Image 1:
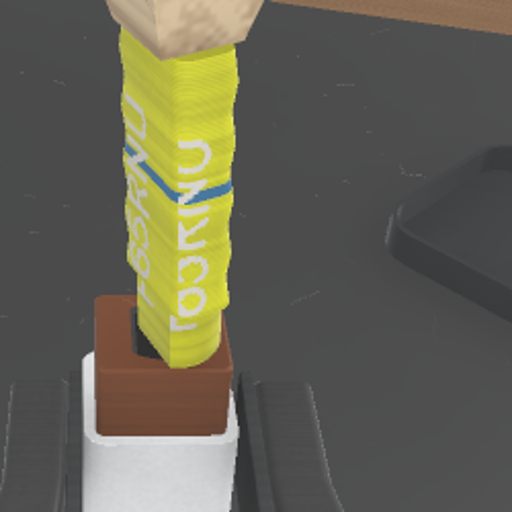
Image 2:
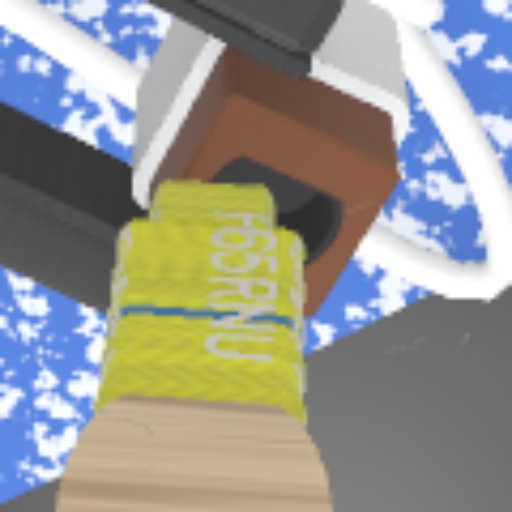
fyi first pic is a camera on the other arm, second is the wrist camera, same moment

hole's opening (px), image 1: [161, 330]
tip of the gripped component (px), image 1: [176, 340]
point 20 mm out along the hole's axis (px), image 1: [169, 183]
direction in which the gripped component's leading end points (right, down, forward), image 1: [0.04, 0.74, 0.67]
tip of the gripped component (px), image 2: [212, 214]
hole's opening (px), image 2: [271, 212]
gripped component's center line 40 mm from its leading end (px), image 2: [196, 467]
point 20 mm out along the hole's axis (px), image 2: [277, 343]
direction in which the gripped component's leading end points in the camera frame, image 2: [0.07, -0.55, 0.83]
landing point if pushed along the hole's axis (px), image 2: [212, 203]
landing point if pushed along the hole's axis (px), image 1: [175, 353]

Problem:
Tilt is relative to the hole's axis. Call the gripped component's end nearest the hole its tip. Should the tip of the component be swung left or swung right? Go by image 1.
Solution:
It should be swung left.

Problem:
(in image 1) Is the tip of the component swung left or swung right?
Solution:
It's swung right.

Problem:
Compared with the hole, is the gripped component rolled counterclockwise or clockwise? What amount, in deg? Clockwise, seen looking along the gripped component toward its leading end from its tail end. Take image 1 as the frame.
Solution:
counterclockwise, 23 deg

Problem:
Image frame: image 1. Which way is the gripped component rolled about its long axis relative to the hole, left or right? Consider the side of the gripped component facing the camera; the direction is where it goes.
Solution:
right

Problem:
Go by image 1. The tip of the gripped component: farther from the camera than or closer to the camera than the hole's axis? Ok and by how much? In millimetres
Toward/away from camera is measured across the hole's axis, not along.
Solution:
closer, 4.5 mm

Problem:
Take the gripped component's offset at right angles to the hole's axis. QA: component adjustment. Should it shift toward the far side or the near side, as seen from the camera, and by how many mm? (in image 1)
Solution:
Far side, 4.5 mm

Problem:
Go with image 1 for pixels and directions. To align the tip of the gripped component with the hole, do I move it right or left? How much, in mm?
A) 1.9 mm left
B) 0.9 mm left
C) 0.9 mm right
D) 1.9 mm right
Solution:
A

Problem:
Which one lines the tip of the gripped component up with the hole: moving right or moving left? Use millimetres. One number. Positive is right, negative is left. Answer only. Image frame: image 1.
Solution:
-1.9

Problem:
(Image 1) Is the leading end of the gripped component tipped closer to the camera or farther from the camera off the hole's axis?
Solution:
farther

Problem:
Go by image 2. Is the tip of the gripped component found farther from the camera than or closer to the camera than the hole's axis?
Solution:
closer

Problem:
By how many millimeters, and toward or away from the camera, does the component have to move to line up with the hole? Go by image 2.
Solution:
1.0 mm away from the camera.

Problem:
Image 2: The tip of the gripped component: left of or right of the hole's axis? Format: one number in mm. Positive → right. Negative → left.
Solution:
-4.8

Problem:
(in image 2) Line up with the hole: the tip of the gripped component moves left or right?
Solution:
right
